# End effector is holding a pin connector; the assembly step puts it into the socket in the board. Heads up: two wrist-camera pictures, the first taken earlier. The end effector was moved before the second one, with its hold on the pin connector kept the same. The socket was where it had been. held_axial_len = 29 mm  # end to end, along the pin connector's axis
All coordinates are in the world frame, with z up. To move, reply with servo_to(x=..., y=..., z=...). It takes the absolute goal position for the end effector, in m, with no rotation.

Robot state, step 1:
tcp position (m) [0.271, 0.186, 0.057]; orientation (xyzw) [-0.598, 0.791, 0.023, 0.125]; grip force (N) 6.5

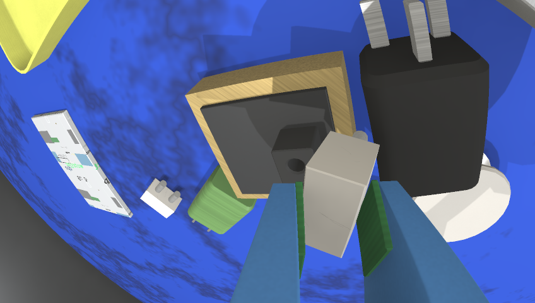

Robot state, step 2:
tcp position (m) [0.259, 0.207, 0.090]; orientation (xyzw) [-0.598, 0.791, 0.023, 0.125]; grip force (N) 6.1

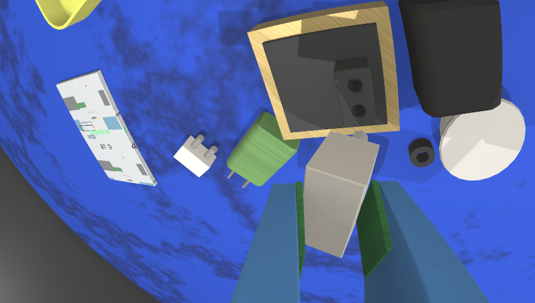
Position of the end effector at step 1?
[0.271, 0.186, 0.057]

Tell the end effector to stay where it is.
servo_to(x=0.259, y=0.207, z=0.090)

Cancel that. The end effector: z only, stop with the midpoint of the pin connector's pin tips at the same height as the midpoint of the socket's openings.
servo_to(x=0.259, y=0.207, z=0.056)
